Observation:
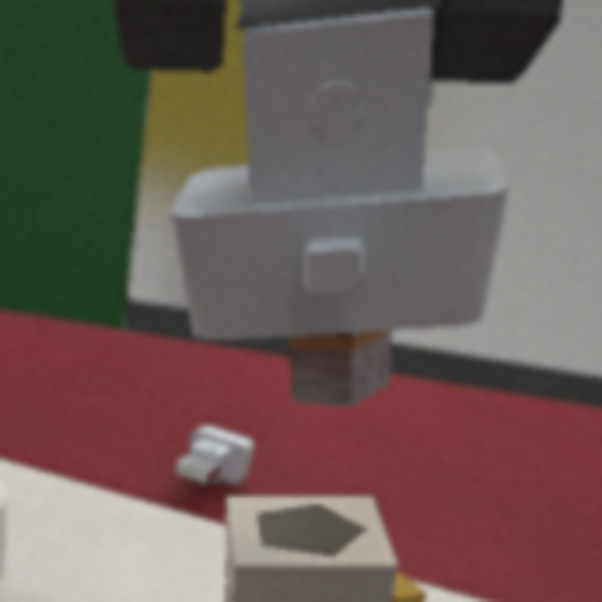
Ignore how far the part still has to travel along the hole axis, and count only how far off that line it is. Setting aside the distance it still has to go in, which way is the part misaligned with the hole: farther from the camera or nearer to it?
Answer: Farther

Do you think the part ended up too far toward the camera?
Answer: No

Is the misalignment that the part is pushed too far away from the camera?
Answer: Yes

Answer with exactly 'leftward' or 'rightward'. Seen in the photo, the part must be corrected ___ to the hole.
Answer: leftward

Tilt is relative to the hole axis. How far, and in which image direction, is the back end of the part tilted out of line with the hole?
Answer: 6° to the left

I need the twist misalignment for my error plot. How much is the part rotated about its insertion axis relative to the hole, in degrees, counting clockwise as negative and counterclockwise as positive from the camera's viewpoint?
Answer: -8°

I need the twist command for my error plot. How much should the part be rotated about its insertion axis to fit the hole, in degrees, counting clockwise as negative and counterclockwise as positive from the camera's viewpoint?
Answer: 8°
